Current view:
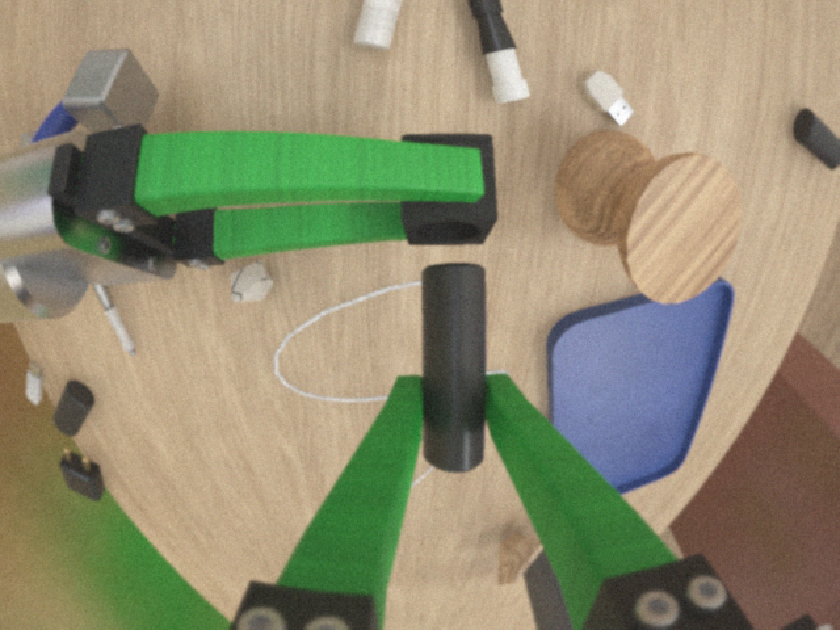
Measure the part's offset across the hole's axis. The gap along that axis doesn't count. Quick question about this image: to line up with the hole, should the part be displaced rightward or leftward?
It should be displaced leftward.
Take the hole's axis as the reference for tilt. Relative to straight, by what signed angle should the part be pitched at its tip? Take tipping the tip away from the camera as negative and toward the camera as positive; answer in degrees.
-2°
